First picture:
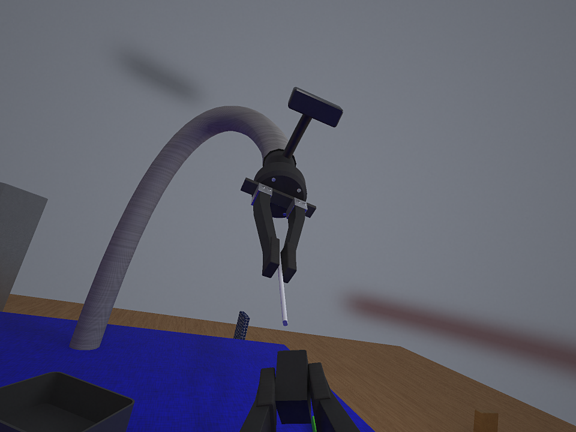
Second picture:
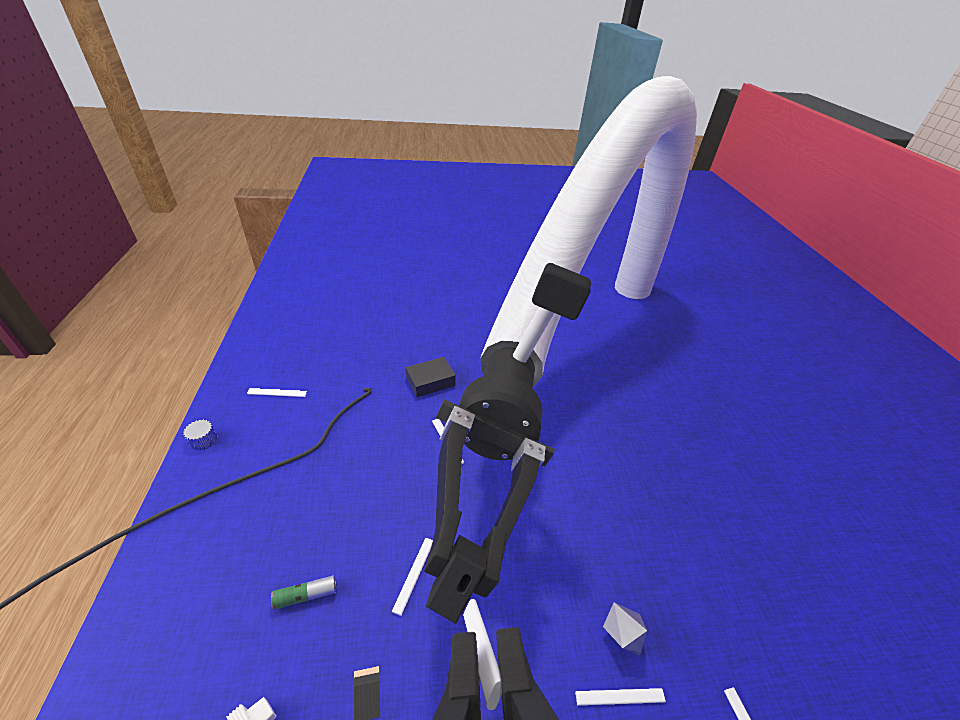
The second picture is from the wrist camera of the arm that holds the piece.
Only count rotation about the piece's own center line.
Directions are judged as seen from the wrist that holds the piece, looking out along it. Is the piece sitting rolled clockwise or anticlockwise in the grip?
clockwise
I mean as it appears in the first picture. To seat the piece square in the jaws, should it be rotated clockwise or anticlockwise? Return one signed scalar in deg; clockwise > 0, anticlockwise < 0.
32
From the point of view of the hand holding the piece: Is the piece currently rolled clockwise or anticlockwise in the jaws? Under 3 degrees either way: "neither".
clockwise
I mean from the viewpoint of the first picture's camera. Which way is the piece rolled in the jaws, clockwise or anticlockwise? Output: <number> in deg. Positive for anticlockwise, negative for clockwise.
32
